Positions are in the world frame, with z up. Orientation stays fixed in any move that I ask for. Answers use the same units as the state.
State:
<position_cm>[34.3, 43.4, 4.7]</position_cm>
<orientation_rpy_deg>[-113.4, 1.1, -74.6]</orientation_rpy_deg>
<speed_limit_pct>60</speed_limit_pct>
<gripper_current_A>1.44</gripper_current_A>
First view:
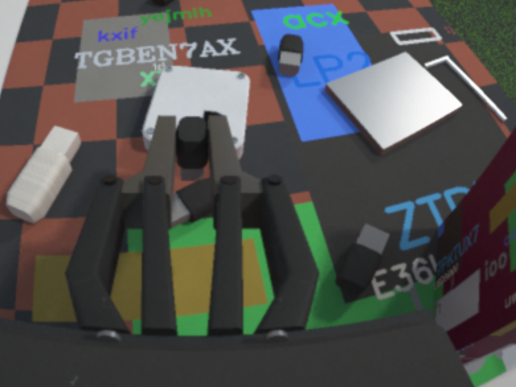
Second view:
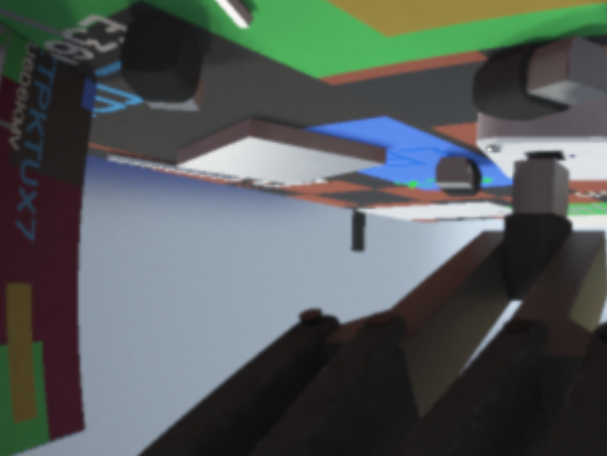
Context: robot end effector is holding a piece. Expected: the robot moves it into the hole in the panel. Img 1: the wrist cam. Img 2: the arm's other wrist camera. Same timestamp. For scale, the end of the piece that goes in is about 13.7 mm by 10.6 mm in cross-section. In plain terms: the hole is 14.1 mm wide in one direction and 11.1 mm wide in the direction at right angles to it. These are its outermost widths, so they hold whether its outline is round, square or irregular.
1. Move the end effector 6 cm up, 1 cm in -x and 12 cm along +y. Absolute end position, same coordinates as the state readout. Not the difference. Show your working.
Now at [34.3, 43.4, 4.7]
Move by [-1.0, 12.0, 6.0]
x: 34.3 - 1.0 = 33.3
y: 43.4 + 12.0 = 55.4
z: 4.7 + 6.0 = 10.7
=> [33.3, 55.4, 10.7]

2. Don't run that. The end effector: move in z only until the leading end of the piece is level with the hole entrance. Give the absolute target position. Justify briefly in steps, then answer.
Now at [34.3, 43.4, 4.7]
Move by [0.0, 0.0, -1.1]
x: 34.3 + 0.0 = 34.3
y: 43.4 + 0.0 = 43.4
z: 4.7 - 1.1 = 3.6
=> [34.3, 43.4, 3.6]

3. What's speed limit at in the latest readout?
60%
